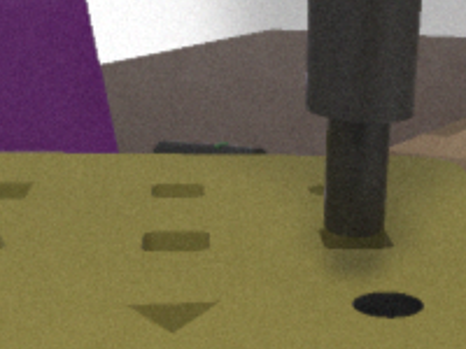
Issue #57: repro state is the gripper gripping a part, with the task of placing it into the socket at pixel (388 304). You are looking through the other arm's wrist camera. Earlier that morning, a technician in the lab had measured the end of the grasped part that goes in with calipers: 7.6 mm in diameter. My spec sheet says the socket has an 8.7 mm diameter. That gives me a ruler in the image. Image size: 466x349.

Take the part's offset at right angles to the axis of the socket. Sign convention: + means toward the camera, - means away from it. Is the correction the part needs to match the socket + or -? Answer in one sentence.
The correction is +.
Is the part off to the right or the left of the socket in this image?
The left
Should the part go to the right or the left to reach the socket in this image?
The right
